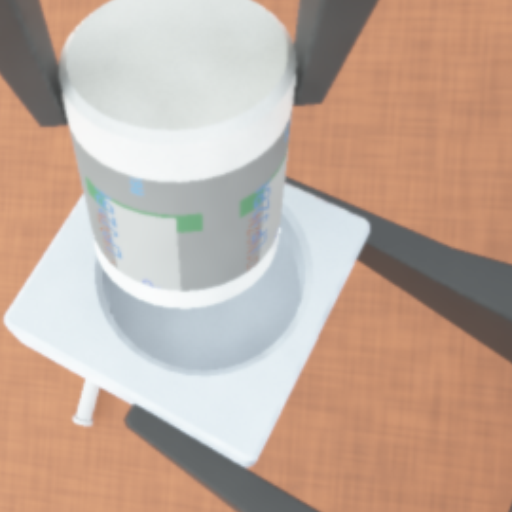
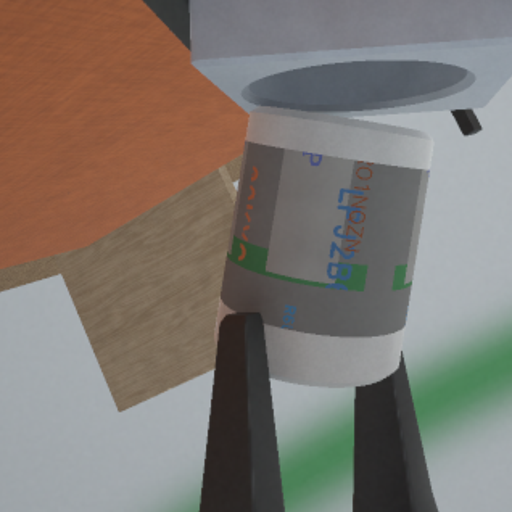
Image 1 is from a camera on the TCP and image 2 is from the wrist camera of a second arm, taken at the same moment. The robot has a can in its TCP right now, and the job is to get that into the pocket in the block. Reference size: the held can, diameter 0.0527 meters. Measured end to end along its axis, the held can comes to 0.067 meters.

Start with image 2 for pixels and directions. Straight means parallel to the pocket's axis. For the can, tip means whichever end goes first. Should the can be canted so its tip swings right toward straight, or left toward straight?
Left
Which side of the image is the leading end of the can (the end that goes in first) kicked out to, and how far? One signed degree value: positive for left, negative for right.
-13°
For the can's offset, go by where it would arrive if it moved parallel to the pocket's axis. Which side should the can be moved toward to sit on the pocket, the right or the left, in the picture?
right
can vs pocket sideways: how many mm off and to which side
4.7 mm, left
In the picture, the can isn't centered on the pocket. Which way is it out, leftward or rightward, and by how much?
Leftward, 4.7 mm
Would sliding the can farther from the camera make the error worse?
Yes
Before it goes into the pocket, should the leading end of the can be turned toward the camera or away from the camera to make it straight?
away
